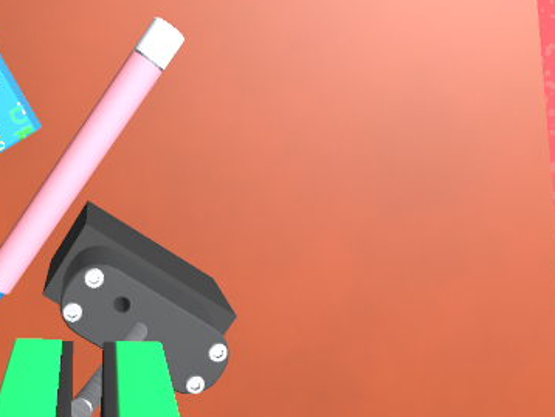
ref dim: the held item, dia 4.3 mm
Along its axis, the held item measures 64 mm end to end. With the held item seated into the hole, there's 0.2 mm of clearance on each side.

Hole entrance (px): (121, 305)
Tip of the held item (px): (139, 330)
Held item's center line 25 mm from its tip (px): (121, 355)
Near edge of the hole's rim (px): (120, 297)
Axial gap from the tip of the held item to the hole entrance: 27.2 mm
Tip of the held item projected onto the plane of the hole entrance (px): (134, 301)
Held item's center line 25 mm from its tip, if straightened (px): (145, 365)
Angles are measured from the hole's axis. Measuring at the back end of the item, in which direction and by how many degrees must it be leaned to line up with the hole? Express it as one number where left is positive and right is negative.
-12°
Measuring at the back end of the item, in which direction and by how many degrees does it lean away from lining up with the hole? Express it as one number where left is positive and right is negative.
+12°
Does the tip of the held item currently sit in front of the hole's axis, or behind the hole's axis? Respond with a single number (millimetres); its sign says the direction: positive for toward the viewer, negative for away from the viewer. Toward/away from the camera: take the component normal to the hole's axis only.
0.5
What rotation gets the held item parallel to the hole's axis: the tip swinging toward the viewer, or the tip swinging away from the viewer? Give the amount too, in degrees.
Toward, 7 degrees
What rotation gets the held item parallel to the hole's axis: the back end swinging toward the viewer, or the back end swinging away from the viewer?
Away
